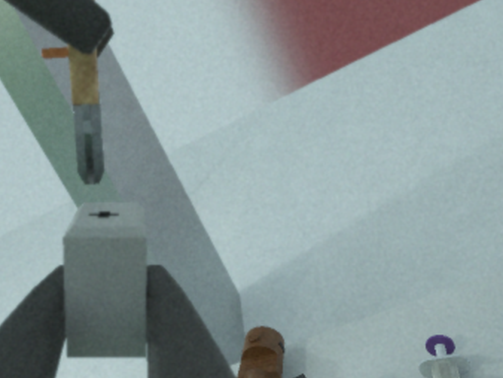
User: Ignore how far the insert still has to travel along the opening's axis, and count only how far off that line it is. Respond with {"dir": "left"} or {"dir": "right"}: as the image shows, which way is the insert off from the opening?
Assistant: {"dir": "left"}
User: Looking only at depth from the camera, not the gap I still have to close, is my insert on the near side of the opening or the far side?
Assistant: It's on the far side.
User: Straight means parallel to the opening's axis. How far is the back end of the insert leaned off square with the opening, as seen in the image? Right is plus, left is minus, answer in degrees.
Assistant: -3°
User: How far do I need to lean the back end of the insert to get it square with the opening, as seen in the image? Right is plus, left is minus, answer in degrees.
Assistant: 3°
